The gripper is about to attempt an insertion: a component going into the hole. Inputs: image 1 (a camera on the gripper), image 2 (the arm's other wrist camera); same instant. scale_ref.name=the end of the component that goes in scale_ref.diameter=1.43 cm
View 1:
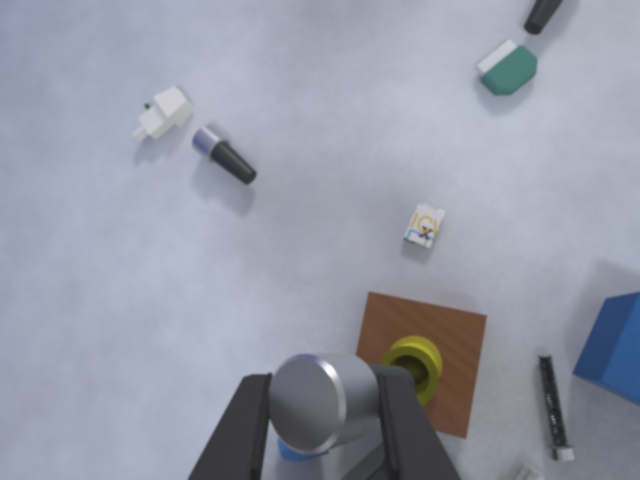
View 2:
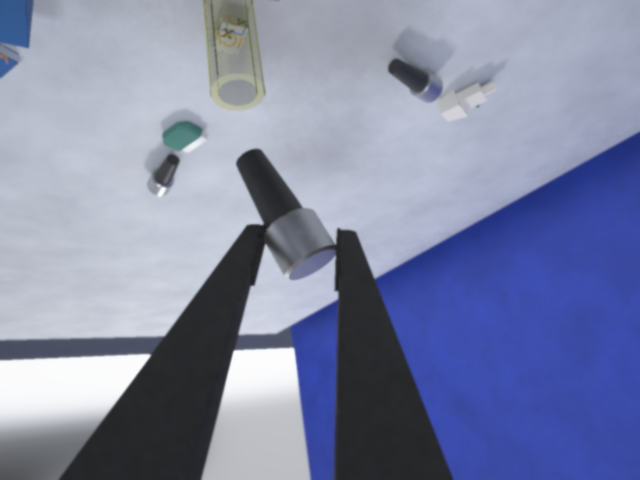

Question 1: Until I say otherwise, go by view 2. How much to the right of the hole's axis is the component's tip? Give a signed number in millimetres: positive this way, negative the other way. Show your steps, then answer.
Tip at [249, 159], hole at [238, 93]
Gap along the axis ≈ 29.9 mm
Pushed straight in, it lands at [242, 92]
Its miss has a component of 4.2 px to the right
Scale that way ≈ 2.63 px/mm
Offset = 4.2 / 2.63 = 1.6 mm
=> 1.6

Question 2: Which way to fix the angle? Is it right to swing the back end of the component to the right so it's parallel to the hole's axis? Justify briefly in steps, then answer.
Tip at [249, 159]
30 mm back along its center line: [289, 225]
If it were straight, that would be at [258, 234]
The difference has a component of 31.8 px to the right
At about 2.96 px/mm, that's 31.8 / 2.96 = 10.7 mm
Its back end leans asin(10.7 / 30) = 21° that way, so its tip points to the left
=> no

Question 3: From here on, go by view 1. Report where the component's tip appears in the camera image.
[397, 385]

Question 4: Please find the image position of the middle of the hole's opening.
[407, 376]

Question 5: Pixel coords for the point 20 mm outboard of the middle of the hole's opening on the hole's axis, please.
[404, 382]

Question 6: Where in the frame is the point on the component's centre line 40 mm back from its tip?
[319, 400]

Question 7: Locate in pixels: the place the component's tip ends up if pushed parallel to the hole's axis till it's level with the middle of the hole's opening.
[402, 376]

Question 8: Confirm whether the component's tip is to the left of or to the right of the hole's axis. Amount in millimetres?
left, 1.6 mm

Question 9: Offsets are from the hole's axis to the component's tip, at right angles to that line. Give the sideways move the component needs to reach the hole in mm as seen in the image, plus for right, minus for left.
+1.6 mm
